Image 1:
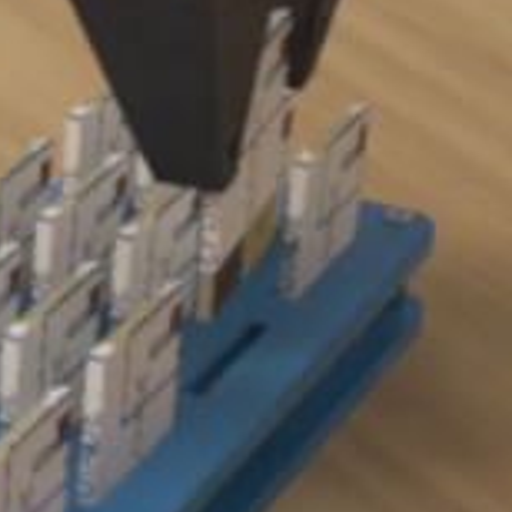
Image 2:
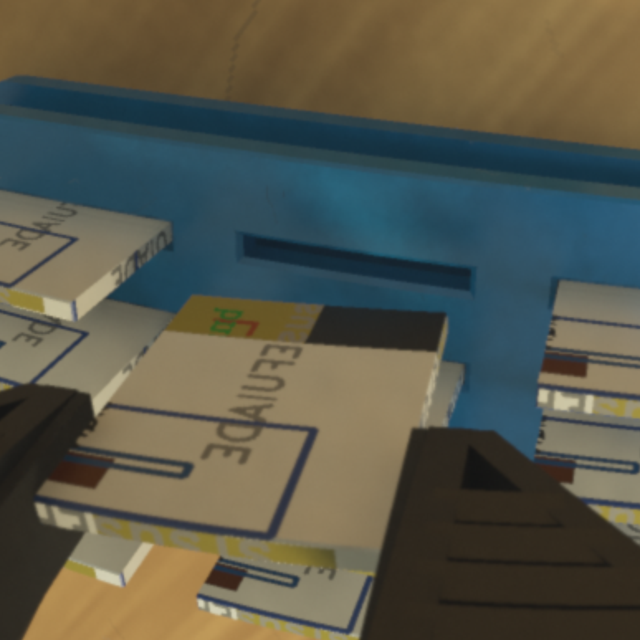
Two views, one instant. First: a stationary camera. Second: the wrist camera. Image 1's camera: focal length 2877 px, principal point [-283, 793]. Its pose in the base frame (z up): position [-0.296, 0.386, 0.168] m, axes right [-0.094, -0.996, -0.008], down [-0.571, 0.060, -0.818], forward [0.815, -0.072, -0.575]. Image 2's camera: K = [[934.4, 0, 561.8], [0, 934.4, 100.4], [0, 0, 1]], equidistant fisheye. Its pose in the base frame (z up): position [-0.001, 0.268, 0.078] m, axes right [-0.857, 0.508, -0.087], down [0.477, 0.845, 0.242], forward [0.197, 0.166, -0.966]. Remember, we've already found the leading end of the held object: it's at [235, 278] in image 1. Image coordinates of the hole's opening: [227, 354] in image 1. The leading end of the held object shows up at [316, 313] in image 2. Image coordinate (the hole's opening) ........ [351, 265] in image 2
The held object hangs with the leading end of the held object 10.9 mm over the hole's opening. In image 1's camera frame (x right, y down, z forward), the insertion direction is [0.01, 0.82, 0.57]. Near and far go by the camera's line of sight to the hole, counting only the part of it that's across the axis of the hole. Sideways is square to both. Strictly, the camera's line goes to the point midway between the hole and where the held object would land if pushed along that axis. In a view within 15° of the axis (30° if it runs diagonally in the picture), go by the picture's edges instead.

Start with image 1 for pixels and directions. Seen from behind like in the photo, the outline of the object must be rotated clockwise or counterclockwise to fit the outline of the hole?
clockwise
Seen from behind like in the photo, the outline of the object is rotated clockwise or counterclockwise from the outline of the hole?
counterclockwise
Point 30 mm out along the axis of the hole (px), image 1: [249, 139]
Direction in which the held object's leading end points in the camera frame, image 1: [0.05, 0.77, 0.64]
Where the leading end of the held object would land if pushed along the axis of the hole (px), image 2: [351, 265]
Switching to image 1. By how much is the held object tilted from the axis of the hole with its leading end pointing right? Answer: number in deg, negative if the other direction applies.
1
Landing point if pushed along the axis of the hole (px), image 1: [227, 354]
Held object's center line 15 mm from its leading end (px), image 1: [243, 173]
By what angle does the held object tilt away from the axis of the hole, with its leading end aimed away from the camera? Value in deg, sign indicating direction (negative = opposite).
5
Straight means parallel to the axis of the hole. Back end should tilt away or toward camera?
away
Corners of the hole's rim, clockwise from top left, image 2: [240, 236], [470, 271], [468, 293], [241, 258]
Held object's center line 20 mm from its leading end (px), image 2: [252, 437]
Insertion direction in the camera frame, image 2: [0.09, -0.24, 0.97]
